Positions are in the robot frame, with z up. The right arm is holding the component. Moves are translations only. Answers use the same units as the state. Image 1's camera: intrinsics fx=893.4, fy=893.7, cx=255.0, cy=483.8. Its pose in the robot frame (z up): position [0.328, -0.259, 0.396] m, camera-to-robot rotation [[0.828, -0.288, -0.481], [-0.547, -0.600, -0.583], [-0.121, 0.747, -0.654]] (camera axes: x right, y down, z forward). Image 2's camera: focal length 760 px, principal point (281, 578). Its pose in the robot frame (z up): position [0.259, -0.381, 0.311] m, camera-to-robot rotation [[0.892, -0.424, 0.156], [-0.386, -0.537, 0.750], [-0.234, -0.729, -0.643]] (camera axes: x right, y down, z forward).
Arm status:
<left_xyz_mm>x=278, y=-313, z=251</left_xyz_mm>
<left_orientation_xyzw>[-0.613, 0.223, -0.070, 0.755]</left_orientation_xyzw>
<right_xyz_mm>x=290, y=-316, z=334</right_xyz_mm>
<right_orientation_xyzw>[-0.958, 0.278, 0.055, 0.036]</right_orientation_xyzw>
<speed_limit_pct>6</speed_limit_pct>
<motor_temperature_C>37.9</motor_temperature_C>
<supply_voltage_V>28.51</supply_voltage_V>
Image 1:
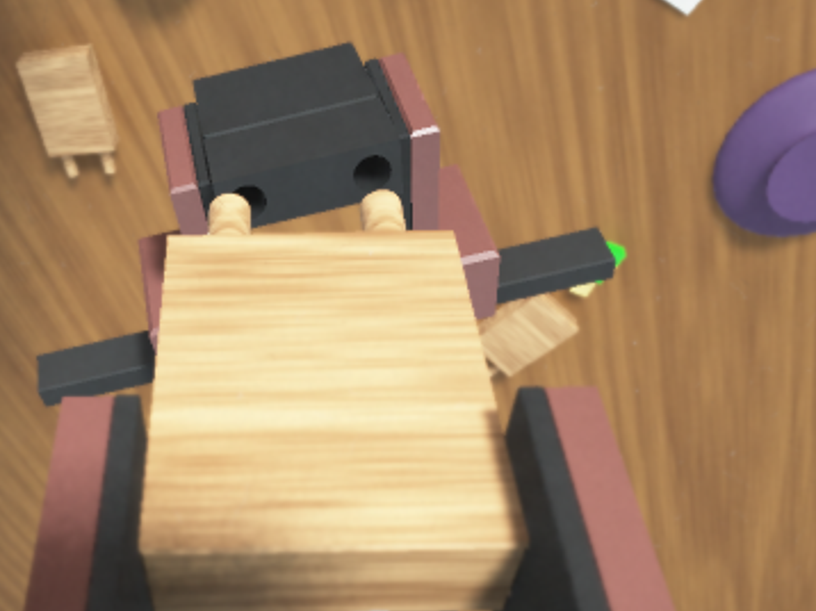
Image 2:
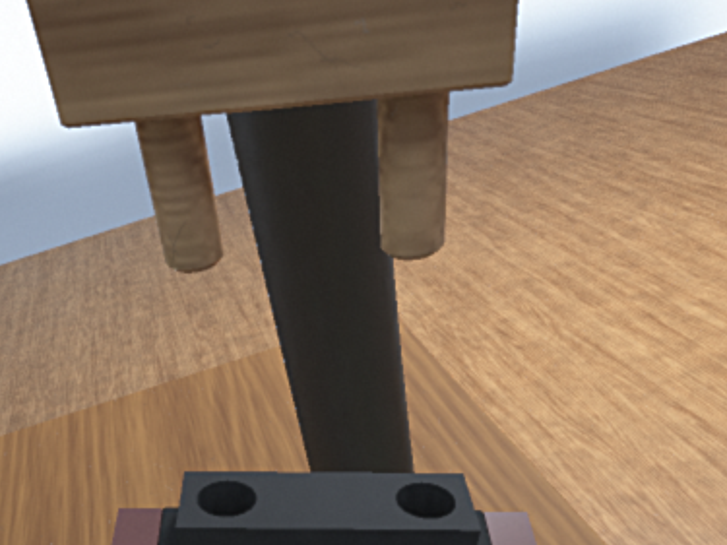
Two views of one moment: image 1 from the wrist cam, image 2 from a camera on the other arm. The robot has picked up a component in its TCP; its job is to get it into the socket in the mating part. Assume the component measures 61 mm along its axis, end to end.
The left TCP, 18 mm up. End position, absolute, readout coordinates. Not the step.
x=278, y=-313, z=269
